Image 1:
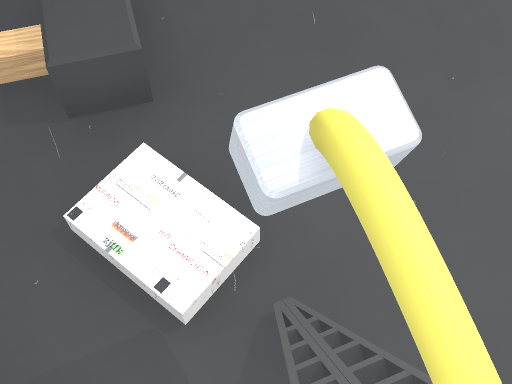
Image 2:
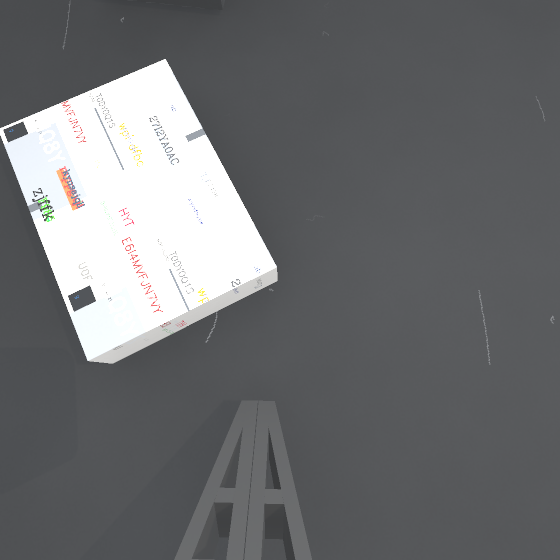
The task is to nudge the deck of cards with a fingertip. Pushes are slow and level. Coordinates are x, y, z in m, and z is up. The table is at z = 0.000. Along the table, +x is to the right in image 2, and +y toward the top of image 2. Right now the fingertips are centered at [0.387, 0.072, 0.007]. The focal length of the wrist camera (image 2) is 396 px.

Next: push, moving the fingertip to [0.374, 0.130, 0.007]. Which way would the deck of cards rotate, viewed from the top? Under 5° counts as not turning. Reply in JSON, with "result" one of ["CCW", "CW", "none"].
{"result": "CCW"}

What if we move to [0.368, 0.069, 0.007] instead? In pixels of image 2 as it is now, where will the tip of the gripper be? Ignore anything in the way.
[194, 425]

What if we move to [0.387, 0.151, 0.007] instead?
[261, 176]
